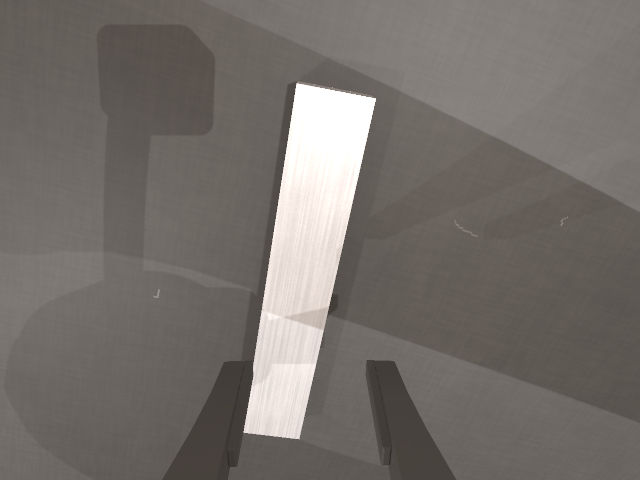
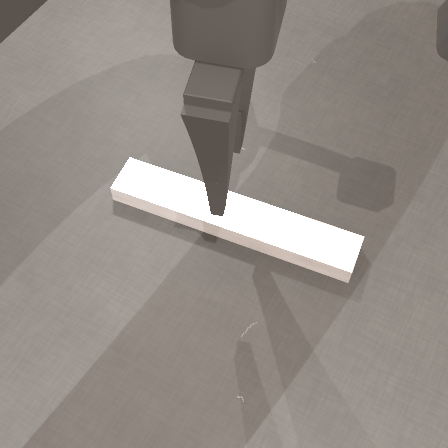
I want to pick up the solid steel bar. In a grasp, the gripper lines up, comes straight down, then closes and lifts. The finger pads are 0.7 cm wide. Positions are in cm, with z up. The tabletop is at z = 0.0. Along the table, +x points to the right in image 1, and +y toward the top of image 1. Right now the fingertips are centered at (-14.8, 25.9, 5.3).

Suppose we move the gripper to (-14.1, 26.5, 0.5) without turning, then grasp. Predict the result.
A finger hits the solid steel bar on the way in.
